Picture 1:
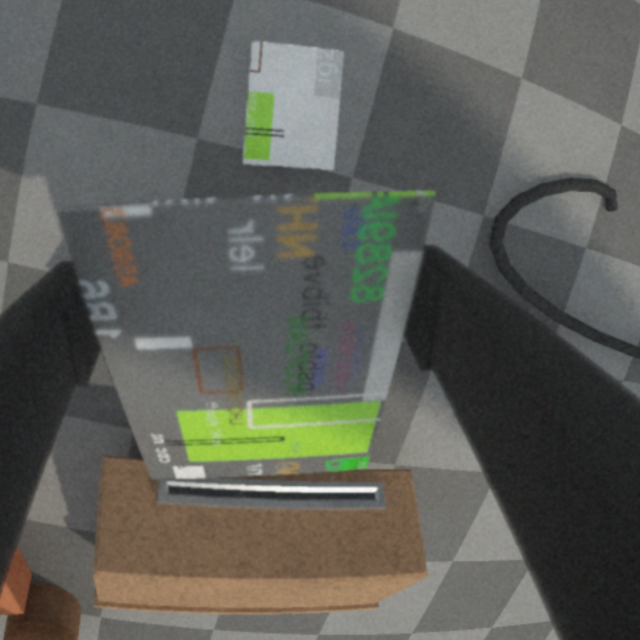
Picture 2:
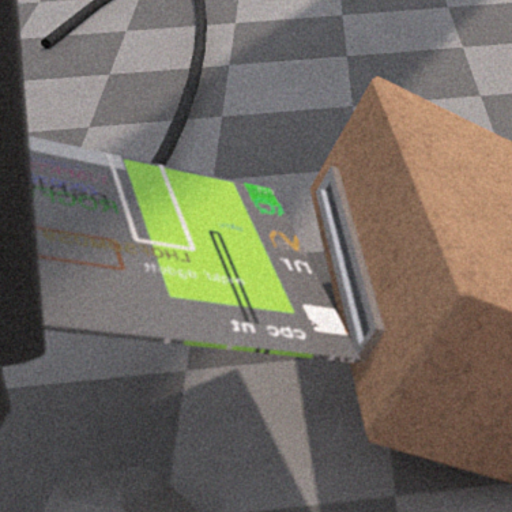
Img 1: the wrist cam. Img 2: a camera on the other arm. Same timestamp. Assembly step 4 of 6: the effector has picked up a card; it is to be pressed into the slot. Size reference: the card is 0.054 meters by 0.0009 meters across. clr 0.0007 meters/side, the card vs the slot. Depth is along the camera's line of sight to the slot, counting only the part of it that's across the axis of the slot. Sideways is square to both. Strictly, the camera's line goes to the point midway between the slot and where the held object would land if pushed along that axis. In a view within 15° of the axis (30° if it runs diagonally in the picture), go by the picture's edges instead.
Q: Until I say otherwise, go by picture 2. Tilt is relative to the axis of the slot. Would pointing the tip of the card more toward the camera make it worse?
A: No
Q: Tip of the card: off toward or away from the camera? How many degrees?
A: Away, 9.7°
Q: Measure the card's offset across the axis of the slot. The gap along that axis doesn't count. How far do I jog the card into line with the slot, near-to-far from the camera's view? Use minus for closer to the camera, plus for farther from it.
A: +3.9 mm
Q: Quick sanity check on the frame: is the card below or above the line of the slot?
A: Below
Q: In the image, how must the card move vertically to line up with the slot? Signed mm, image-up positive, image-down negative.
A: +5.1 mm
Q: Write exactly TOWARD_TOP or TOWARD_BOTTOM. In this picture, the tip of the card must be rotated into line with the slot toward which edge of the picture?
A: TOWARD_BOTTOM
